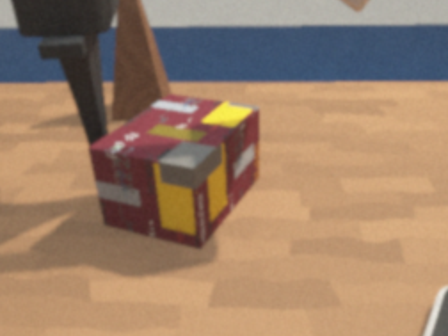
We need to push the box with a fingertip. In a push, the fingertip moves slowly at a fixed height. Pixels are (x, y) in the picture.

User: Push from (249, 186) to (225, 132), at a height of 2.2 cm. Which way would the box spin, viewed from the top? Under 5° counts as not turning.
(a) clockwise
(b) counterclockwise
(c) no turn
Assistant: b
